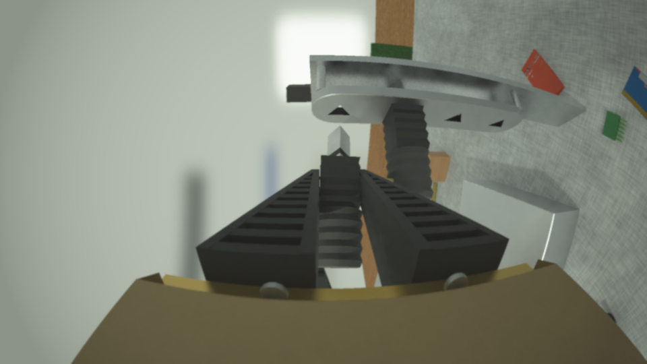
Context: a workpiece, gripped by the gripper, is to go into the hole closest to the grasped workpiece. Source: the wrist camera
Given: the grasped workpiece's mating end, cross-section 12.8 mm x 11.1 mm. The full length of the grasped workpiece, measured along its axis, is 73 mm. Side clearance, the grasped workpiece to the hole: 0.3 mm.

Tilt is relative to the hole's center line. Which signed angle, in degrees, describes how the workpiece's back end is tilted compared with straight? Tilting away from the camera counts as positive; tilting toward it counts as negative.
-9.9°
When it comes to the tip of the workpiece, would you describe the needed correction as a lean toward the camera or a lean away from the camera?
Toward
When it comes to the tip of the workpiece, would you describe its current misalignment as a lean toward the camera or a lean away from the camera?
Away
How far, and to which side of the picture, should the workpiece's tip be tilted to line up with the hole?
1.7° to the left
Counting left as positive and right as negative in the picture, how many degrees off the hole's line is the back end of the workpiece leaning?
1.7°
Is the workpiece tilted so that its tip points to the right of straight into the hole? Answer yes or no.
yes
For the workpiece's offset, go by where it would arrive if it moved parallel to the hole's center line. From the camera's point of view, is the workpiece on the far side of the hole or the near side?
The far side
